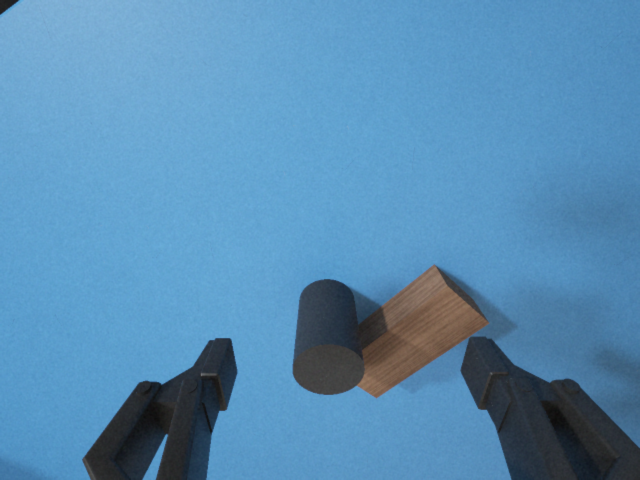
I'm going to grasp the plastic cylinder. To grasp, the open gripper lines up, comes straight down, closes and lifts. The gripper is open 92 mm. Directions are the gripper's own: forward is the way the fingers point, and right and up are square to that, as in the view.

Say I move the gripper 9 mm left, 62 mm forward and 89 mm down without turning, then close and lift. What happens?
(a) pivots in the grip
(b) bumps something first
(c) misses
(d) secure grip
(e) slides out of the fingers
e

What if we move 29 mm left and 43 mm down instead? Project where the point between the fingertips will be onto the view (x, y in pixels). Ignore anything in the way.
(285, 421)

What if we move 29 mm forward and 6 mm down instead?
(344, 316)
